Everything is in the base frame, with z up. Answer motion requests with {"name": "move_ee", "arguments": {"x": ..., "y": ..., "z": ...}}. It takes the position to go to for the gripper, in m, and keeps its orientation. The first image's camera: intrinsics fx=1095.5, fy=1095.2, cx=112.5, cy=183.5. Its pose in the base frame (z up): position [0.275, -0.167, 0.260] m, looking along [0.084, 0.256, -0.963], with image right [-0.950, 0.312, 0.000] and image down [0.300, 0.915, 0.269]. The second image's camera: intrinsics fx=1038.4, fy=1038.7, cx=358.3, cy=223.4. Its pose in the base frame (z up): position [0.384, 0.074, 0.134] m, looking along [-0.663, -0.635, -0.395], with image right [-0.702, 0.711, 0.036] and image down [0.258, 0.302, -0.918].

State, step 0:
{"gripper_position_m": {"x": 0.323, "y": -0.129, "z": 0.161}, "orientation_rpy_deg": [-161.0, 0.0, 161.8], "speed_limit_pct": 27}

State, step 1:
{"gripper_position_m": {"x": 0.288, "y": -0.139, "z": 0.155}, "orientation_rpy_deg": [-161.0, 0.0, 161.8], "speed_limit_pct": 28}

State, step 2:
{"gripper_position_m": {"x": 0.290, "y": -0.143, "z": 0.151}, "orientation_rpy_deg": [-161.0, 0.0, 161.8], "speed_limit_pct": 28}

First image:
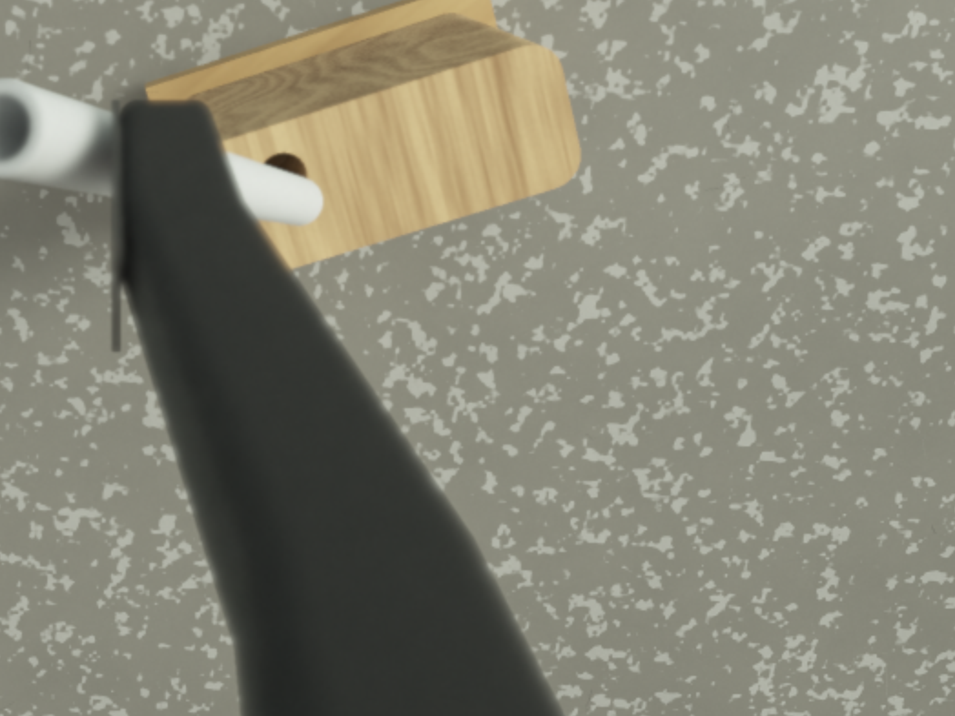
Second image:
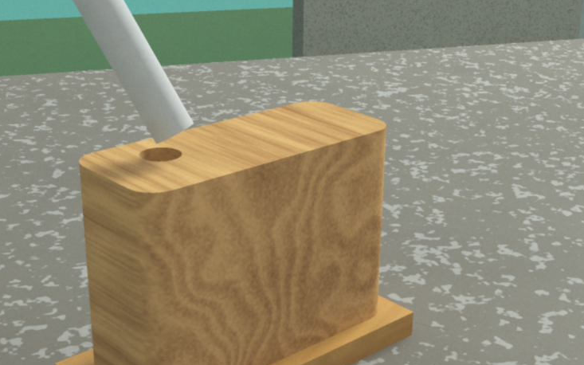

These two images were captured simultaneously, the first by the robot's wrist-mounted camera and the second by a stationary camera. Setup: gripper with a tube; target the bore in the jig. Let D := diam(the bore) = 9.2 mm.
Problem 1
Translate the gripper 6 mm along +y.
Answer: {"name": "move_ee", "arguments": {"x": 0.290, "y": -0.137, "z": 0.151}}
